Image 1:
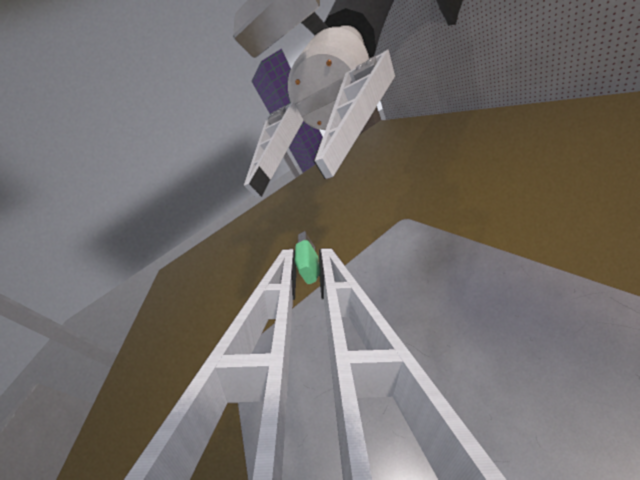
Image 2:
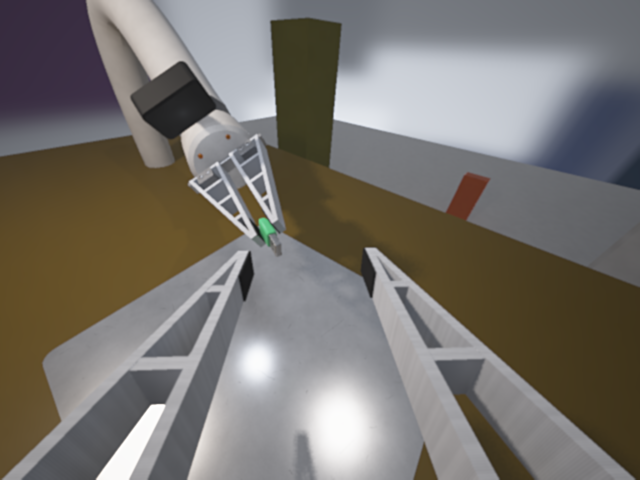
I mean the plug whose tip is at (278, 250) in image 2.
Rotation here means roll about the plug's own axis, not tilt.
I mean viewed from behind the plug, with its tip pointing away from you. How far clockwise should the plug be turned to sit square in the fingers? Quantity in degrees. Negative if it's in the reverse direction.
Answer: +28

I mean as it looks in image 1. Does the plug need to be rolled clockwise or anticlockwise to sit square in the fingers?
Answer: Clockwise

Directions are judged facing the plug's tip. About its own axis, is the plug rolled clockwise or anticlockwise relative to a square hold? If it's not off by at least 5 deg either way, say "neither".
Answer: Clockwise

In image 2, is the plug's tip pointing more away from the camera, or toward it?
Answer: Toward
